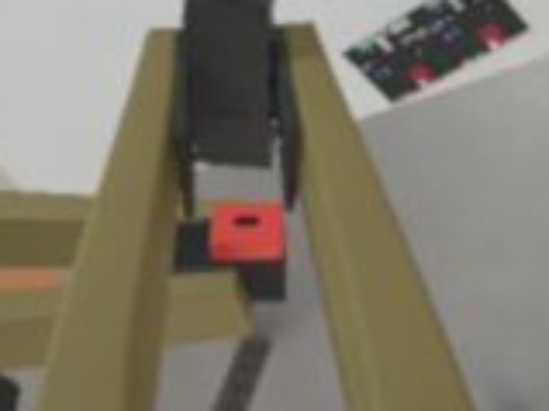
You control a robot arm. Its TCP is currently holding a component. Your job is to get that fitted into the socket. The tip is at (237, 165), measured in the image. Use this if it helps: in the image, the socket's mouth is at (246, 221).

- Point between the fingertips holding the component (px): (232, 67)
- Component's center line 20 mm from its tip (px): (233, 87)
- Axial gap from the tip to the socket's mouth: 25.3 mm
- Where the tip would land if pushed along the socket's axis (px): (246, 244)

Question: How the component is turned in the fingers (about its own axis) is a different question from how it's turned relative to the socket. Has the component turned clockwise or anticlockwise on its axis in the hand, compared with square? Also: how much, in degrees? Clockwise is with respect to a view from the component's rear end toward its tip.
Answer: Can't tell exactly from this view: probably between 38° clockwise and 5° anticlockwise. A closer look or another angle would help.

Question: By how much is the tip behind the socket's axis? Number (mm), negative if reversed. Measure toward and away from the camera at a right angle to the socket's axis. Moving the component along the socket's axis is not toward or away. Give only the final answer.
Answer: -6.7

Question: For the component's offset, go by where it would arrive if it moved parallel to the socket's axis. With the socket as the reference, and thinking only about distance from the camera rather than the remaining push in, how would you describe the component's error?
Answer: Closer to the camera than the target

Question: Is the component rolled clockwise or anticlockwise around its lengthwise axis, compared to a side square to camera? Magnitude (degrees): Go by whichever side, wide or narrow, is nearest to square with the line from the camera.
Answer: Hard to tell from this view: probably between 27° clockwise and 16° anticlockwise. A closer look or another angle would help.

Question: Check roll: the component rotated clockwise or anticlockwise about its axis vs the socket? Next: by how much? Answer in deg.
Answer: Unclear from this view: somewhere between 11° clockwise and 32° anticlockwise. A closer look or another angle would help.
